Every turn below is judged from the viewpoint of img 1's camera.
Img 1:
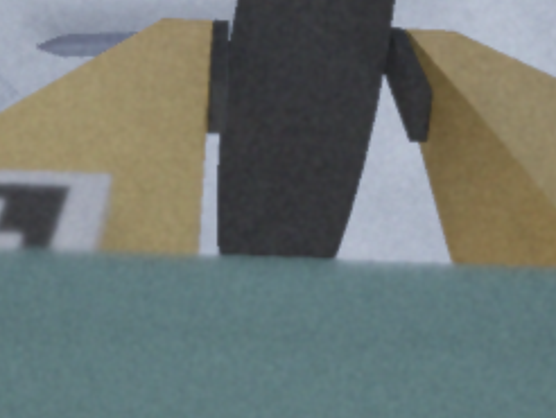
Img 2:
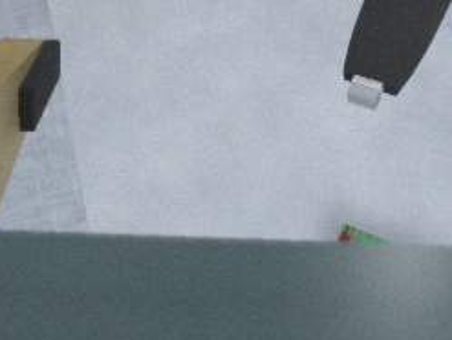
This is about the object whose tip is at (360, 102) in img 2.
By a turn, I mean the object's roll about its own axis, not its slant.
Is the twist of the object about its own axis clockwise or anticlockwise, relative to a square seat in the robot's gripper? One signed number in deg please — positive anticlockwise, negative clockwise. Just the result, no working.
-10

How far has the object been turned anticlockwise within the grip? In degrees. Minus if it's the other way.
-10
